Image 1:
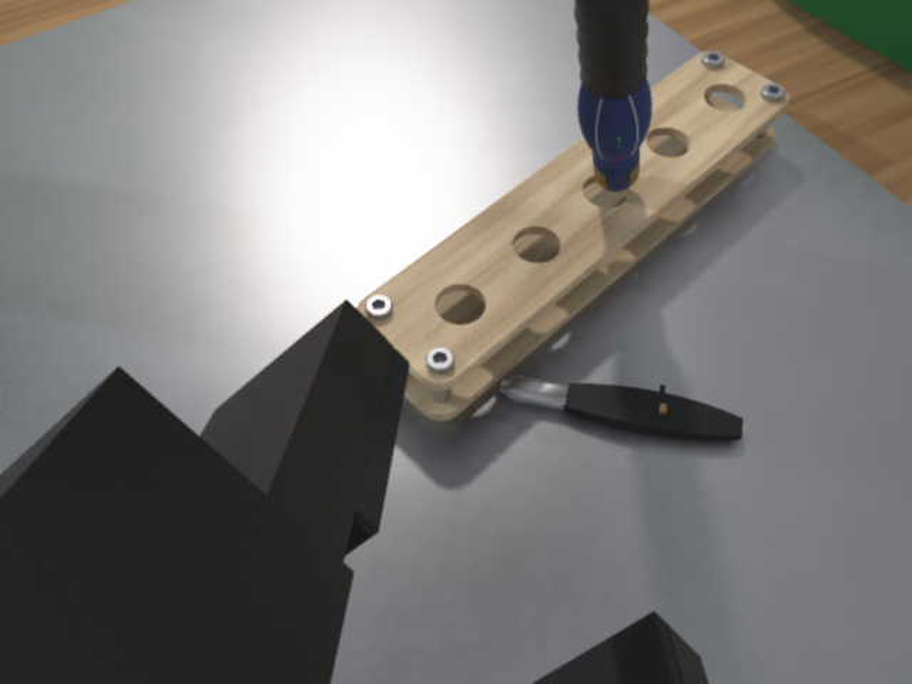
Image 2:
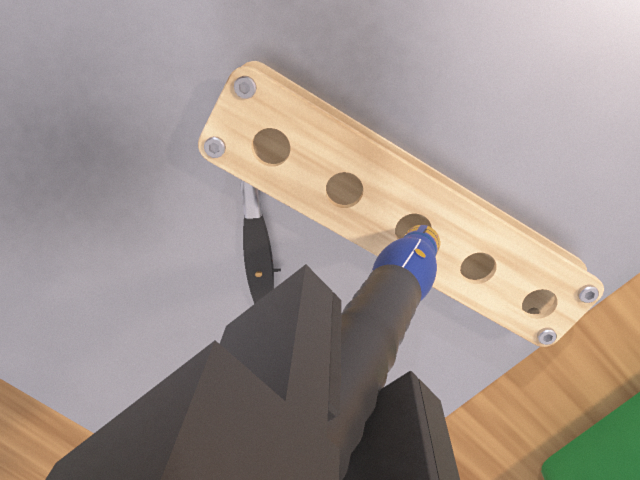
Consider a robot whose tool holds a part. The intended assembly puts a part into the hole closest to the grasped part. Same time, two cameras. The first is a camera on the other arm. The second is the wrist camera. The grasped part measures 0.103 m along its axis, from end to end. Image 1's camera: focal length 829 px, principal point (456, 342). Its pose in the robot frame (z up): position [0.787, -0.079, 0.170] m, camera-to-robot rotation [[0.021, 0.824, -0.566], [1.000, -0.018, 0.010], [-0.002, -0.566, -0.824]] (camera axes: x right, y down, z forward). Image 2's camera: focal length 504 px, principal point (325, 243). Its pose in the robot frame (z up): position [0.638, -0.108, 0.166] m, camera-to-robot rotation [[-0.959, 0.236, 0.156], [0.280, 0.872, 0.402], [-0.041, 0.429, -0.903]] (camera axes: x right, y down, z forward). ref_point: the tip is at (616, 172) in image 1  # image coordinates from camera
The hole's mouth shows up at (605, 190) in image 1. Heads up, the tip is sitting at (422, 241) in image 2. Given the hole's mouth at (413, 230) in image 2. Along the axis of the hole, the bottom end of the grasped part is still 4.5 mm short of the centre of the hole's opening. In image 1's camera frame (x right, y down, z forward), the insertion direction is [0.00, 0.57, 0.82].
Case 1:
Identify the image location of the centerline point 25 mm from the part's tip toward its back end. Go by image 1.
(614, 116)

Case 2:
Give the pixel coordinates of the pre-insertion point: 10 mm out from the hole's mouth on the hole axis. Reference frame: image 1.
(611, 161)

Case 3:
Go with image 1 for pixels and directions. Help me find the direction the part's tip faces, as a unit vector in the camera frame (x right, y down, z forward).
[0.20, 0.32, 0.93]

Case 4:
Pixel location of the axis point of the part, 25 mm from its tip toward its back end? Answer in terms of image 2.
(406, 268)

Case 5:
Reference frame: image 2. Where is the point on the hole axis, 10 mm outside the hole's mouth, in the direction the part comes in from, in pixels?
(417, 244)

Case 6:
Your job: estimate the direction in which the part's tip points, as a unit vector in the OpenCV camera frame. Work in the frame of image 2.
[0.34, -0.29, 0.89]

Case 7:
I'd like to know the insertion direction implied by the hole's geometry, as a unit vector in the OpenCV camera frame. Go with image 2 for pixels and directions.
[0.04, -0.43, 0.90]

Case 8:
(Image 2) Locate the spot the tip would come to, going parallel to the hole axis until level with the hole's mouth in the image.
(420, 235)

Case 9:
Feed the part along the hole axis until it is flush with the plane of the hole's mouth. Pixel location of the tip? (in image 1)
(613, 185)

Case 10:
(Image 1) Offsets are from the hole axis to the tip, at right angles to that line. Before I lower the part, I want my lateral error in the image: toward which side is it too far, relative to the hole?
The right.

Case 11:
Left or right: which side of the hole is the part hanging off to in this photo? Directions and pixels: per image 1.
right

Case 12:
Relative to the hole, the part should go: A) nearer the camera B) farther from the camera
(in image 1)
A

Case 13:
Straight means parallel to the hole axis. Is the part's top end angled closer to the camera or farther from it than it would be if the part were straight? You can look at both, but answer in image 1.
It's angled closer to the camera.

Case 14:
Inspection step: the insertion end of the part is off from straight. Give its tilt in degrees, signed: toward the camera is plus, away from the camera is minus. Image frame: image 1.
-18°

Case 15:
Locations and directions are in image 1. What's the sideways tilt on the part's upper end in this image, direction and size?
Left, 7°

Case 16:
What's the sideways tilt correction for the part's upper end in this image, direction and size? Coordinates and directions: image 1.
Right, 7°

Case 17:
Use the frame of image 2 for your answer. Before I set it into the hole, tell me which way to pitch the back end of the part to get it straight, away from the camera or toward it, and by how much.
Away from the camera by 13°

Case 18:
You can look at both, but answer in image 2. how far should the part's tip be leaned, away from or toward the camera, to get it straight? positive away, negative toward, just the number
-13°

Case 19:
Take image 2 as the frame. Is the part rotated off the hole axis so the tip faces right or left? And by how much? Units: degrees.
14° right
